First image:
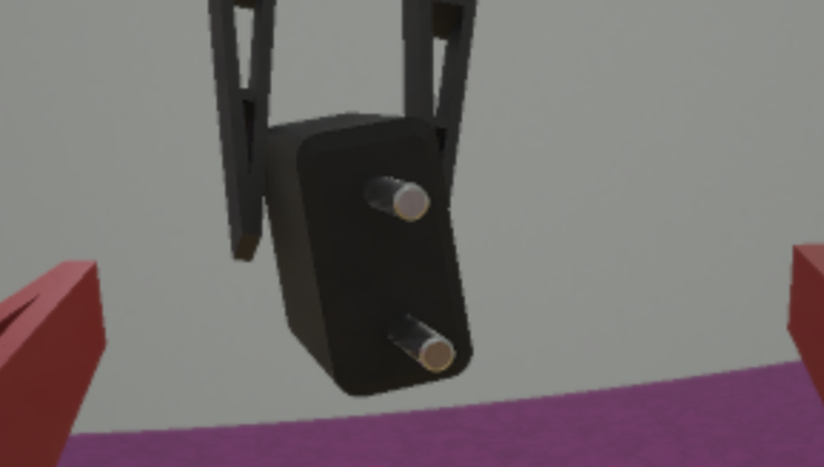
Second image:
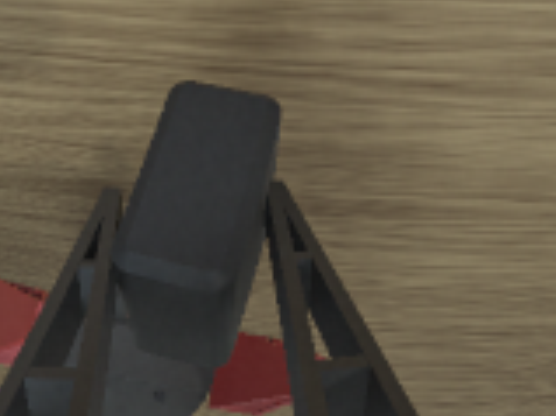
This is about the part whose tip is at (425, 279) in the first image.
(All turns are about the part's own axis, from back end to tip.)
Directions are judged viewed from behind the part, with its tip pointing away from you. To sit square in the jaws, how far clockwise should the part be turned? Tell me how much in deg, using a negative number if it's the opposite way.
-17
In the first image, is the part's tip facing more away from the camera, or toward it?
Toward
